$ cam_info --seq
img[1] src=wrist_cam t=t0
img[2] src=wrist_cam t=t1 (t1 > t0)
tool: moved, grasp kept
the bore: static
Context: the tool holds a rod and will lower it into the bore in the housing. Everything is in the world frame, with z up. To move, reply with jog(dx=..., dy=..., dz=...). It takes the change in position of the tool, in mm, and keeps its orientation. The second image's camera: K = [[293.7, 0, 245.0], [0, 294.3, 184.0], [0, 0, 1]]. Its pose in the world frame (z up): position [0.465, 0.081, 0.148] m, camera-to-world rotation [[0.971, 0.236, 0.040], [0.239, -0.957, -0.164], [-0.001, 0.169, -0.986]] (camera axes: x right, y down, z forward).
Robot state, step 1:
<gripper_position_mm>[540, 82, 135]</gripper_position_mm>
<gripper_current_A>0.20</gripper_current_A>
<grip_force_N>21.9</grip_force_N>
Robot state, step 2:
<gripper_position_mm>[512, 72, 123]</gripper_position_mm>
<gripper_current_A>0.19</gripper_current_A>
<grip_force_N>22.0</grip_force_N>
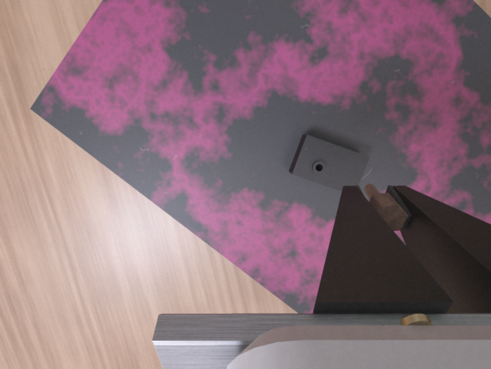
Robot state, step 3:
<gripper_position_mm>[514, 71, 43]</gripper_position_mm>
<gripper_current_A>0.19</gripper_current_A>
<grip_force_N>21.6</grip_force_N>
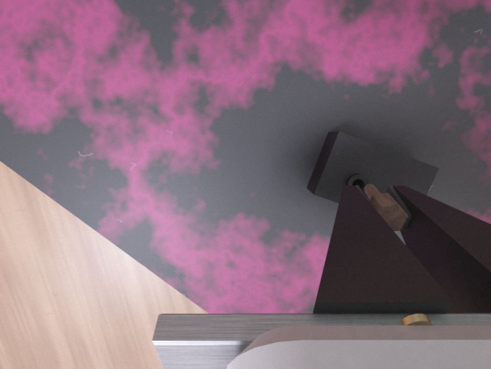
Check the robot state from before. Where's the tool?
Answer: [514, 71, 43]
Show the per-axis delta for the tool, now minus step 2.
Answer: [2, -1, -80]
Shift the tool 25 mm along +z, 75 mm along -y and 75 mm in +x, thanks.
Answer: jog(dx=75, dy=-75, dz=25)
